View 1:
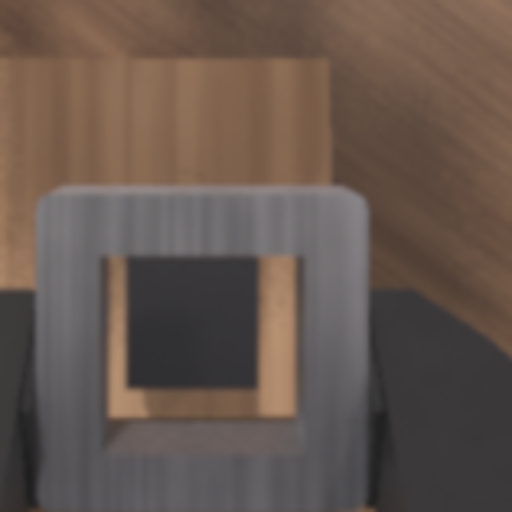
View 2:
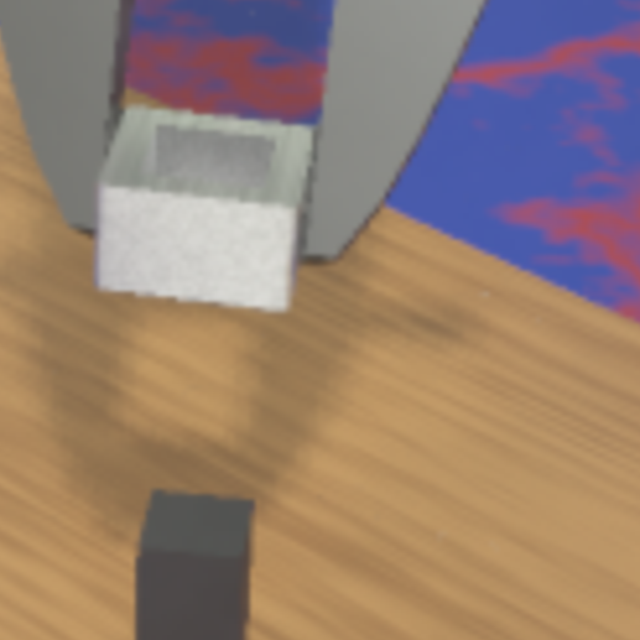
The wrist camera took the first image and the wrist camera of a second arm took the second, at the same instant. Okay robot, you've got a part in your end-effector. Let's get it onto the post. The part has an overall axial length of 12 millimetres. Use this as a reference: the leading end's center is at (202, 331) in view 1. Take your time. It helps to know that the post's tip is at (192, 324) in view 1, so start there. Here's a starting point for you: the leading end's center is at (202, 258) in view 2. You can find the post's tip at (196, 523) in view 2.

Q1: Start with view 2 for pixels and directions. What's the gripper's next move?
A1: Tilt the part's back end 2 degrees nearer to the camera, pivoting on its leading end. Shift the part 2.8 mm further from the camera. Then guide it straight on.
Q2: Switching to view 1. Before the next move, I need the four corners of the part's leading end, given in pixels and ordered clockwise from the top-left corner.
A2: (53, 185), (350, 185), (350, 471), (54, 471)
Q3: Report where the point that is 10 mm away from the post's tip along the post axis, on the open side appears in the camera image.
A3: (195, 334)
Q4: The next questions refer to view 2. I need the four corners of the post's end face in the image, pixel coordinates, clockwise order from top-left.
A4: (152, 489), (254, 499), (241, 558), (136, 547)
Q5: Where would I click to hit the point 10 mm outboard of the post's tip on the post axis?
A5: (198, 453)
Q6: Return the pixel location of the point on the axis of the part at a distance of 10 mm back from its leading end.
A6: (208, 173)
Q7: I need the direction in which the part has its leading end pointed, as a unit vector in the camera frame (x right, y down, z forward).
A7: [-0.07, 0.76, 0.64]
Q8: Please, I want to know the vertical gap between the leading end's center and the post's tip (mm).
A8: 37.2
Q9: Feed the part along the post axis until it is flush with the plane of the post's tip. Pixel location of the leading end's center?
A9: (194, 536)
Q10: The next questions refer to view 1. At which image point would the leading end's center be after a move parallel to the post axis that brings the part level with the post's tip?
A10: (190, 295)
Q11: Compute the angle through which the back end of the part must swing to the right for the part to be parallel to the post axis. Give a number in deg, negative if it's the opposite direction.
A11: 2
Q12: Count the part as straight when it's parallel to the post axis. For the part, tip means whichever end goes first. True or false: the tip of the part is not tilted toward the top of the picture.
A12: False
